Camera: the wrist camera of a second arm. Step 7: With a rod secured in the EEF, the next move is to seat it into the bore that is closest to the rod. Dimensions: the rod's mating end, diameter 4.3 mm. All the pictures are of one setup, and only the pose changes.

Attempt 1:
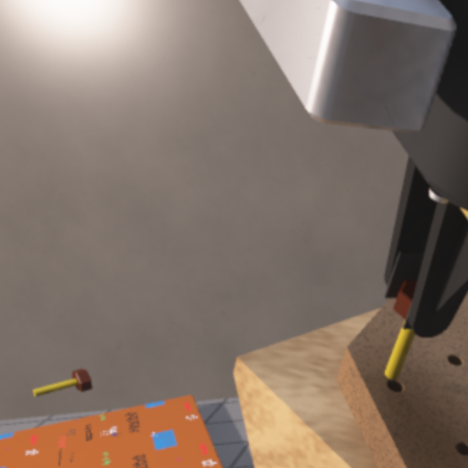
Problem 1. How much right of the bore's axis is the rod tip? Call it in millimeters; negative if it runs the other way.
-2

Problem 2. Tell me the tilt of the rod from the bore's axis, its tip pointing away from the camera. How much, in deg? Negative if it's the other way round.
1

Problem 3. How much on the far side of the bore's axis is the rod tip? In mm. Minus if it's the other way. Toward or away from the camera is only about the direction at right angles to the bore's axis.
2

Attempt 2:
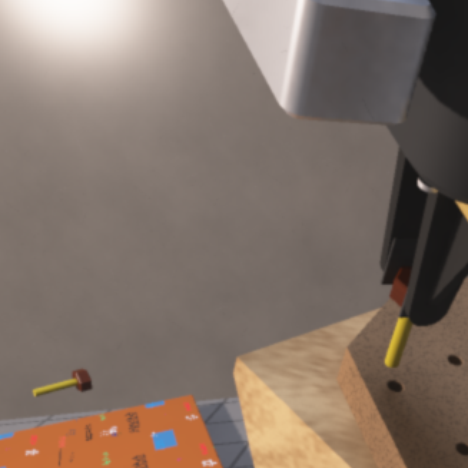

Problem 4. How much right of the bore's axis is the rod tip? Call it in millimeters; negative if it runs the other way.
-3

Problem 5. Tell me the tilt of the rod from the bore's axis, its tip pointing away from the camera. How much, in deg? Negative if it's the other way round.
3

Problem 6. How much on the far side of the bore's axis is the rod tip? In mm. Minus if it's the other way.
0

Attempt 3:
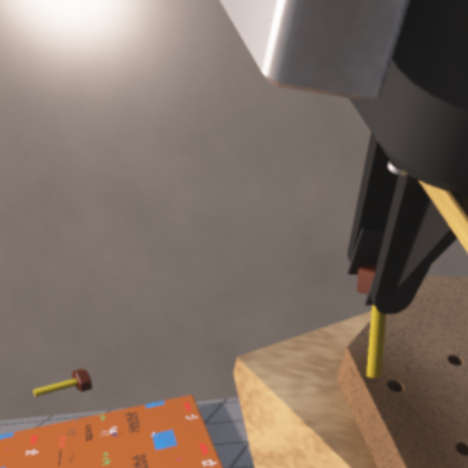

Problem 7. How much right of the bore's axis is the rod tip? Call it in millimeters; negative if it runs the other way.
-7

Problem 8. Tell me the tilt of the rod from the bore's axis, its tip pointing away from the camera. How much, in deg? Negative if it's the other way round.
-24

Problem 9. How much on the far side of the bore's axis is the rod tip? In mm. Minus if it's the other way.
-3
